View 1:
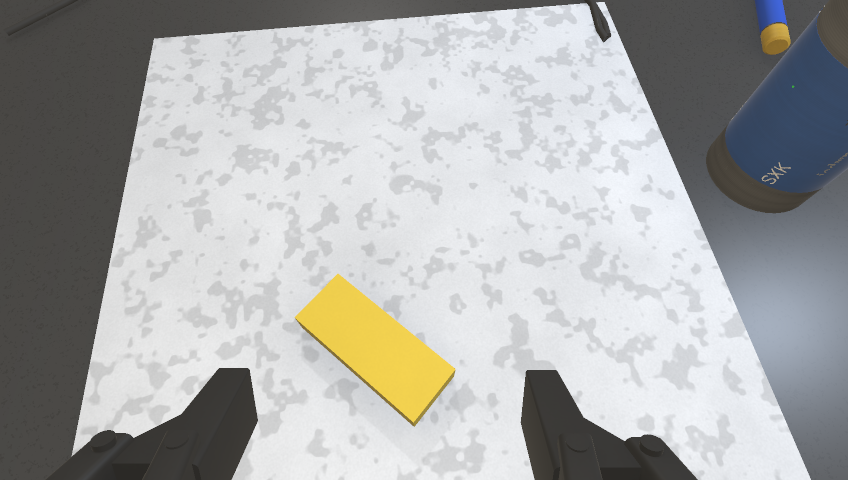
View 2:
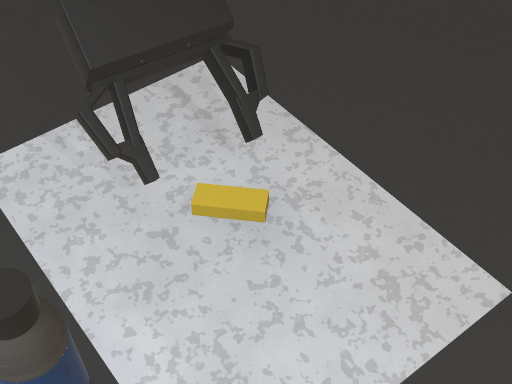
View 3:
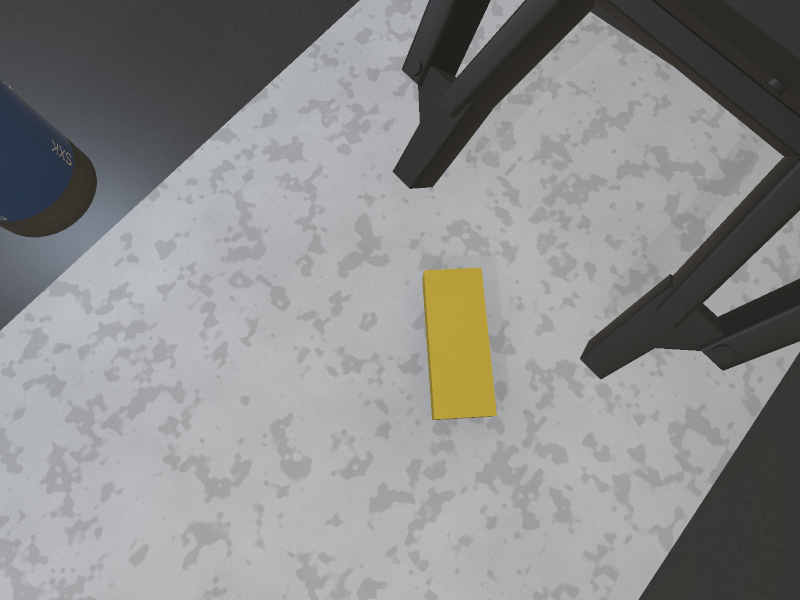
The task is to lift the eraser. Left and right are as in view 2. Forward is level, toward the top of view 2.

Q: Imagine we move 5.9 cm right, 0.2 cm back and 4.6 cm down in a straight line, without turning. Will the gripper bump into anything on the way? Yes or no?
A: Yes
